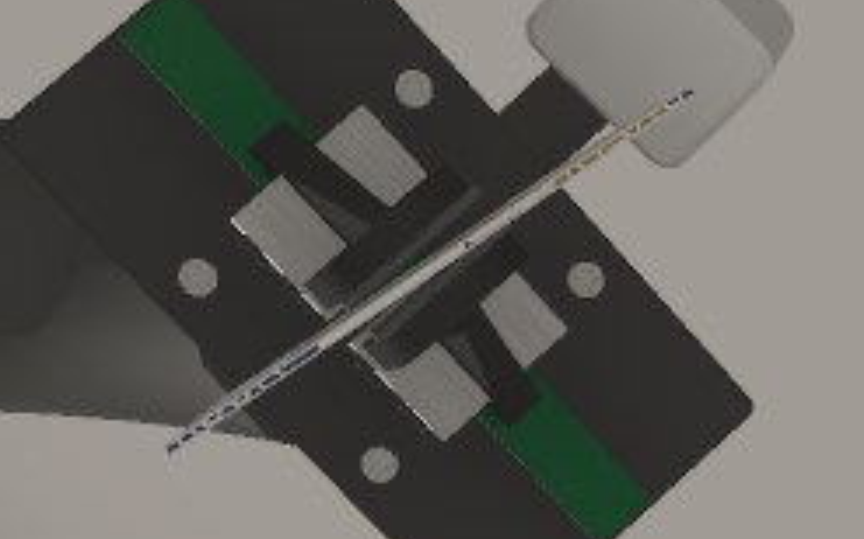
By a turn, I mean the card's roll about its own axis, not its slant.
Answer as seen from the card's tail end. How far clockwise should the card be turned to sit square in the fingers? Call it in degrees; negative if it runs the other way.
7
